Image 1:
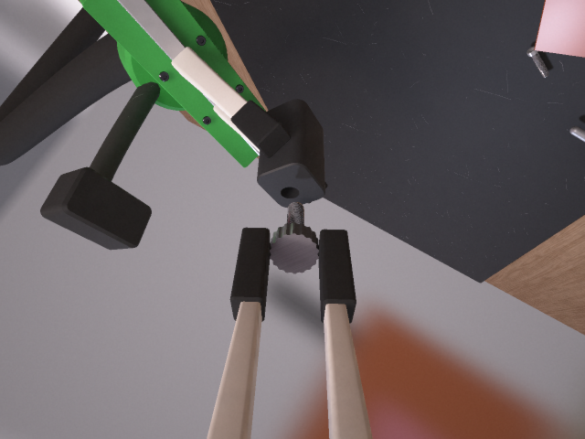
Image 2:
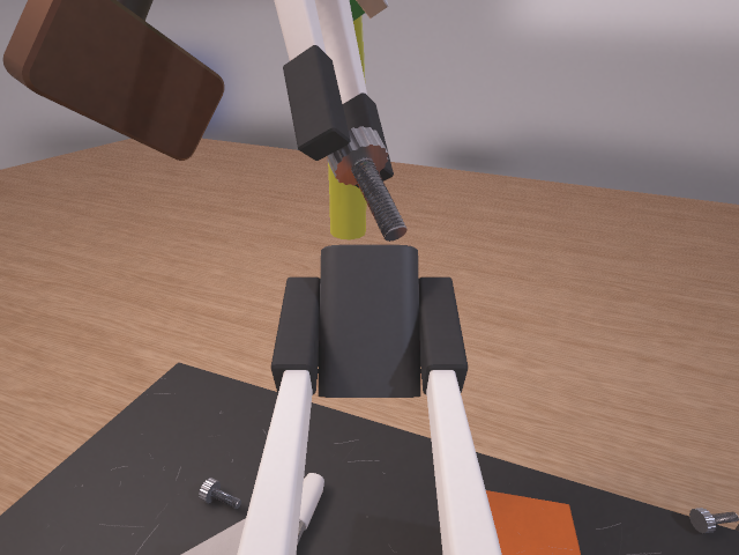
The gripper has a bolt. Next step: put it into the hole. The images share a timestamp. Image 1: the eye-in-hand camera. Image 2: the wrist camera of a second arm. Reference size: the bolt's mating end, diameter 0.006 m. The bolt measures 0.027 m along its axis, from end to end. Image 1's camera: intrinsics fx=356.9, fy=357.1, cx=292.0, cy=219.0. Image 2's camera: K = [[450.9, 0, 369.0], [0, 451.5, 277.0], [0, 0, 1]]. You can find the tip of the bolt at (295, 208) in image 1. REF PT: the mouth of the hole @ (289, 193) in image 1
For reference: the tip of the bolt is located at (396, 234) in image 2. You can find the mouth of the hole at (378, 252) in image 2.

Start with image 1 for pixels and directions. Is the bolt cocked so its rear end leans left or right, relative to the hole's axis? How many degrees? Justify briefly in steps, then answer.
Tip at (295, 208)
20 mm back along its center line: (294, 241)
If it were straight, that would be at (294, 259)
The difference has a component of 0.8 px left
At about 3.19 px/mm, that's 0.8 / 3.19 = 0.3 mm
Its rear end leans asin(0.3 / 20) = 1° that way, so its tip points right
=> 1° left

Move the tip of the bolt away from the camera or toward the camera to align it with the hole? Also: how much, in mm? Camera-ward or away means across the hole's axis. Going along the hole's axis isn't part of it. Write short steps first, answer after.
Image 1: tip at (295, 208), hole at (289, 193)
Image 2: tip at (396, 234), hole at (378, 252)
Let g be the gap along the axis, d the offset away from image 1's camera, and s the offset to the right in image 1
s ≈ 2.3 mm
In image 1 it looks 5.5 mm out along the axis: 0.8 g + 0.61 d - 0.01 s = 5.5
In image 2 it looks 4.1 mm across the axis (right is positive): 0.87 d + 0.49 s = 4.1
Solving: g = 4.3 mm, d = 3.4 mm
=> 3.4 mm toward

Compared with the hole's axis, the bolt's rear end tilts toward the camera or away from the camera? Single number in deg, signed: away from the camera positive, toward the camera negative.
-26

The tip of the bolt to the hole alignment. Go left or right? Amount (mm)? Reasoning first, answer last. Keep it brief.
Tip at (295, 208), hole at (289, 193)
Gap along the axis ≈ 4.3 mm
Pushed straight in, it lands at (296, 198)
Its miss has a component of 6.4 px right
Scale that way ≈ 2.82 px/mm
Offset = 6.4 / 2.82 = 2.3 mm
=> 2.3 mm left
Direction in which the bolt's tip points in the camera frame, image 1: [0.03, -0.51, 0.86]
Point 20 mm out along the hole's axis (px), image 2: (378, 169)
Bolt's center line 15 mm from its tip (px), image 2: (371, 184)
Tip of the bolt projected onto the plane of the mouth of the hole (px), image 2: (396, 252)
